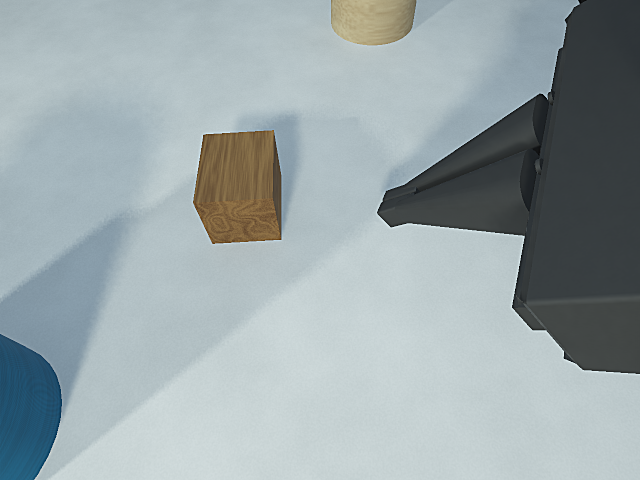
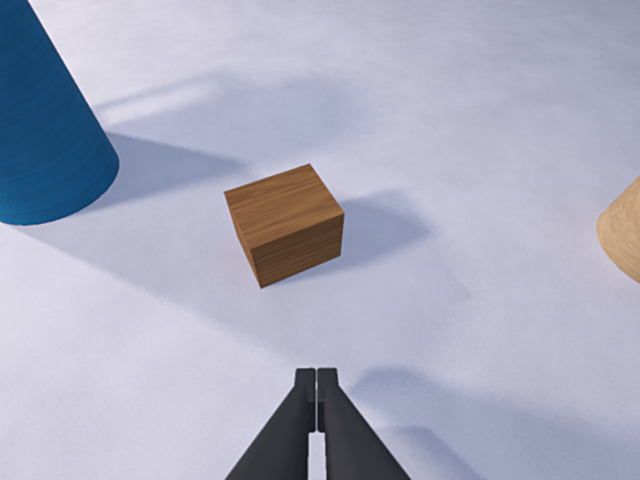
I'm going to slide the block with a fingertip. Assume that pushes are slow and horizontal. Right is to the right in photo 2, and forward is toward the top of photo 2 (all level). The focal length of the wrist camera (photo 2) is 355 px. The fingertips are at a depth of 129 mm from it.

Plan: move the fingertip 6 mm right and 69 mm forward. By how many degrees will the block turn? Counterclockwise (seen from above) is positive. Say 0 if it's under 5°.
22
